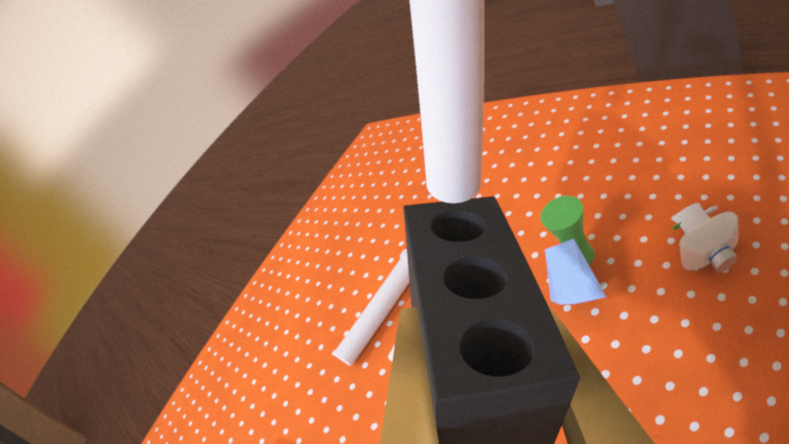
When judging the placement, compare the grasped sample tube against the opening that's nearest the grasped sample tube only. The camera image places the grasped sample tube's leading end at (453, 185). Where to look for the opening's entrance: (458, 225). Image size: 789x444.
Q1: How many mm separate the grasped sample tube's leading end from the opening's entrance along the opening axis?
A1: 11 mm
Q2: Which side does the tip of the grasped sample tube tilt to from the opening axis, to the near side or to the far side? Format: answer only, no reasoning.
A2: far side
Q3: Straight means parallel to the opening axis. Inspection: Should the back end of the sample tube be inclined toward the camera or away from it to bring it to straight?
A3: The back end should be inclined 16° away from the camera.
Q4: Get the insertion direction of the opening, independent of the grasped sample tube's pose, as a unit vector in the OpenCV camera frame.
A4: [0.08, 0.83, 0.55]
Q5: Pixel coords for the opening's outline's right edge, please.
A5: (485, 225)
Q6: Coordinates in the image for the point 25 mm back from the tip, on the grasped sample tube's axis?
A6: (452, 118)
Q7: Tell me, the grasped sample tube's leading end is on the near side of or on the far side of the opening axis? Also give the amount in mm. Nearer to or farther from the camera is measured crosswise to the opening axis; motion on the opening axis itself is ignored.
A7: far side, 5 mm
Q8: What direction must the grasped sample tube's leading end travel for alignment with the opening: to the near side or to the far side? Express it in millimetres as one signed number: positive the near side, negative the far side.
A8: 5
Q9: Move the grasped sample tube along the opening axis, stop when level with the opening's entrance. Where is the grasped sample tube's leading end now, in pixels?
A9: (454, 217)
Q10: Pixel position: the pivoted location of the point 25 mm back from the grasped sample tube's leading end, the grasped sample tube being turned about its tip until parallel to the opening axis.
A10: (452, 105)
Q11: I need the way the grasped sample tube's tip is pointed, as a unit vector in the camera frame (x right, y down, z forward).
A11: [0.11, 0.64, 0.76]
